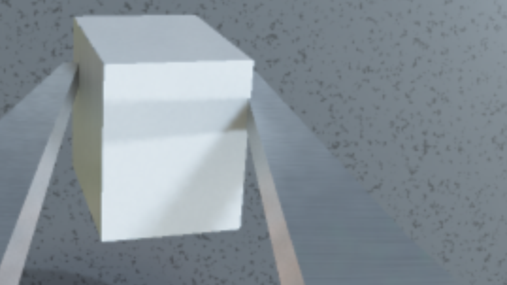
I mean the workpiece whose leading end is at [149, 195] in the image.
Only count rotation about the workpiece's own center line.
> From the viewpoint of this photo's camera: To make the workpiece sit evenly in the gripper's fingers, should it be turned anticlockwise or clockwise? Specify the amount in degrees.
clockwise, 15°

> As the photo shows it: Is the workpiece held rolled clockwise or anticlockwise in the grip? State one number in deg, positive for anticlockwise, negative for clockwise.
15
